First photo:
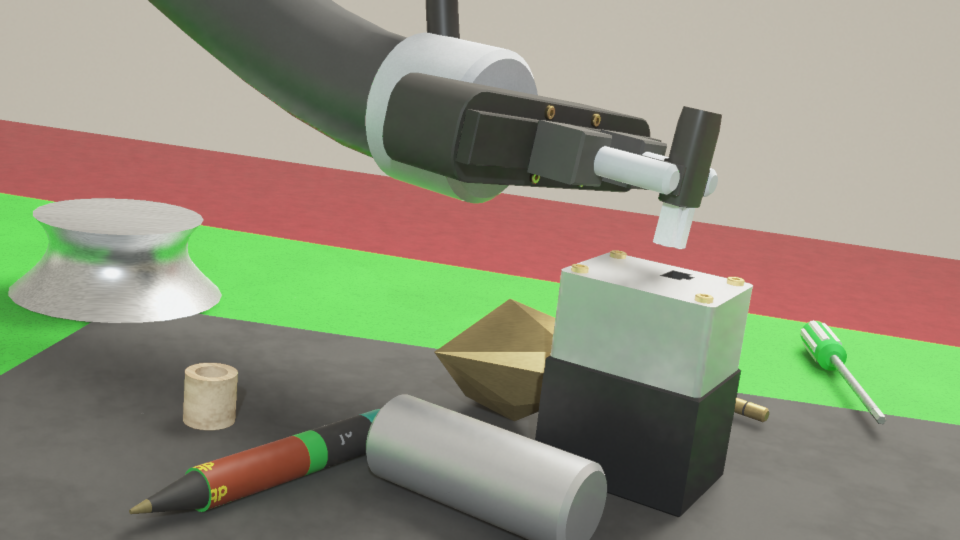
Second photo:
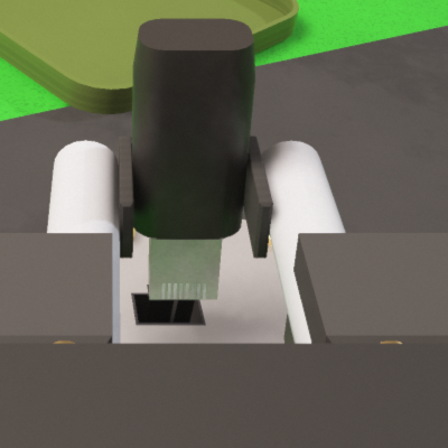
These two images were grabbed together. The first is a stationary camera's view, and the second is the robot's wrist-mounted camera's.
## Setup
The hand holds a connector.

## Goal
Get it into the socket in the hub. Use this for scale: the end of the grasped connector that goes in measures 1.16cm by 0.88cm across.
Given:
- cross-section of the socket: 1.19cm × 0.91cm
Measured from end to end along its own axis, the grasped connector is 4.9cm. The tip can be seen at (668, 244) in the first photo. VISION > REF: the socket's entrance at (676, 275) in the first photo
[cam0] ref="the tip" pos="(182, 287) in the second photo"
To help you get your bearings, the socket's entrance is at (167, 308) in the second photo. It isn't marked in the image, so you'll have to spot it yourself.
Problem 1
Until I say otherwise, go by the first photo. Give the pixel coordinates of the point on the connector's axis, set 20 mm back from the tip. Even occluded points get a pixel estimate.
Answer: (682, 190)
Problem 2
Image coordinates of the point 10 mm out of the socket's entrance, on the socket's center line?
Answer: (680, 248)
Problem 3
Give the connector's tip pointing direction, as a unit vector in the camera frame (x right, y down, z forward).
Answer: [-0.22, 0.96, 0.19]
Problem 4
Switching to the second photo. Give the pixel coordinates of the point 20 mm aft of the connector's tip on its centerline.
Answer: (187, 194)
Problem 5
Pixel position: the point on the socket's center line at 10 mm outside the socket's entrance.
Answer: (176, 269)
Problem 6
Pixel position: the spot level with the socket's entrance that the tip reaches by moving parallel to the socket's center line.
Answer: (173, 328)
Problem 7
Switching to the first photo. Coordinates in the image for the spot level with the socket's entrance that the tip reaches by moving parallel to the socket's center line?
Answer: (663, 272)
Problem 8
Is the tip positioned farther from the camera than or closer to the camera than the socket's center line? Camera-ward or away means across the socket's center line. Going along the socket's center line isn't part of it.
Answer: Farther
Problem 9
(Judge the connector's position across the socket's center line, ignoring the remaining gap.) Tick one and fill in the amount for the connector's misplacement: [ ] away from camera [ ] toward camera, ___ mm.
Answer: Away from camera, 1.3 mm
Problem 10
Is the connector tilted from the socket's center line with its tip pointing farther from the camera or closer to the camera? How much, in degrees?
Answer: 4° closer
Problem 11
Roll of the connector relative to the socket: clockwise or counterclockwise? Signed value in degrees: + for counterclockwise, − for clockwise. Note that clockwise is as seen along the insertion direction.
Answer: -6
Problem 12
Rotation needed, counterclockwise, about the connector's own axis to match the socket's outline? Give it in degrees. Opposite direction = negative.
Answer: 6
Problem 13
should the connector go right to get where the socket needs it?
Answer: yes
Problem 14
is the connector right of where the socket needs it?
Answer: no
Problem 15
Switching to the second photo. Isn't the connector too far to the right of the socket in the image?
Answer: Yes
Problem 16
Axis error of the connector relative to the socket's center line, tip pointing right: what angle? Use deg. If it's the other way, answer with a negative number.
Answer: 7
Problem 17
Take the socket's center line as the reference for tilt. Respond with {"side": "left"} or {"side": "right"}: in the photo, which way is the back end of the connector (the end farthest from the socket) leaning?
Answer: {"side": "left"}
